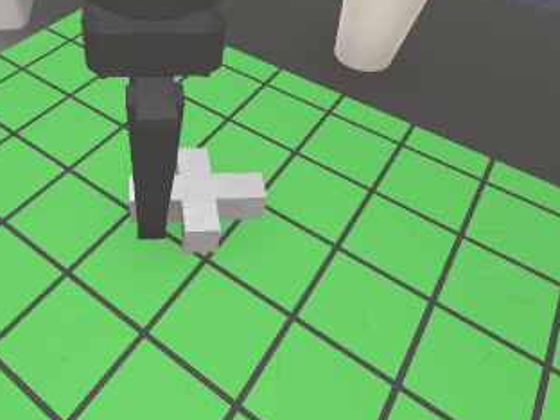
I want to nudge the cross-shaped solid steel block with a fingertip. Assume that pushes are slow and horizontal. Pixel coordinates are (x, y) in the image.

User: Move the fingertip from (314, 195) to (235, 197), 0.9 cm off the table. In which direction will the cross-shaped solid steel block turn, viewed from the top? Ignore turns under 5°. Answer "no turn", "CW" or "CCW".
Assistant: no turn
